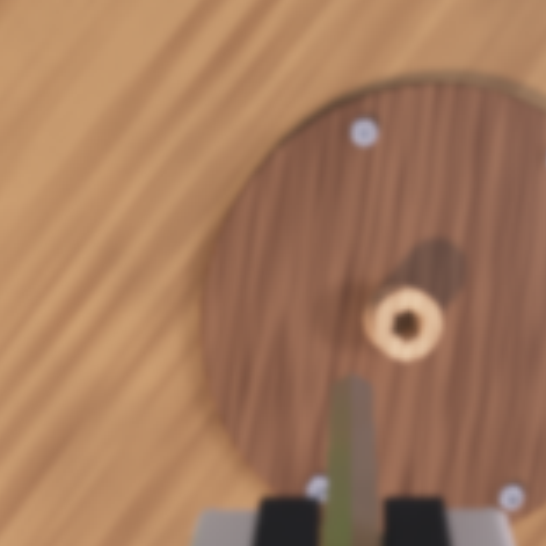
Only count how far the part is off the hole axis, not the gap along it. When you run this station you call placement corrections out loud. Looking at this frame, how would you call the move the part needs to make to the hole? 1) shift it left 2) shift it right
2

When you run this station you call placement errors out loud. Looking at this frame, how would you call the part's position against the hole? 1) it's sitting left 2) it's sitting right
1

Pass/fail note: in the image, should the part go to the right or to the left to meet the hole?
To the right

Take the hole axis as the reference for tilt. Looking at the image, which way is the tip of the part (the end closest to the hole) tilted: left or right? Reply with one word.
right

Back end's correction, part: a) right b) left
a

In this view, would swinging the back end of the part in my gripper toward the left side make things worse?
Yes

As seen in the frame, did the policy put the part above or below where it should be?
Above

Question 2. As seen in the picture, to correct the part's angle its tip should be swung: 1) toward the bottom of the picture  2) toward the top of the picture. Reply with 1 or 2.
1

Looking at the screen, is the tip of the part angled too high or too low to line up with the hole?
Too high

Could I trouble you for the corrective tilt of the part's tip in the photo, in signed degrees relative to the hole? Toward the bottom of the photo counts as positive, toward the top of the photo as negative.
+7.9°
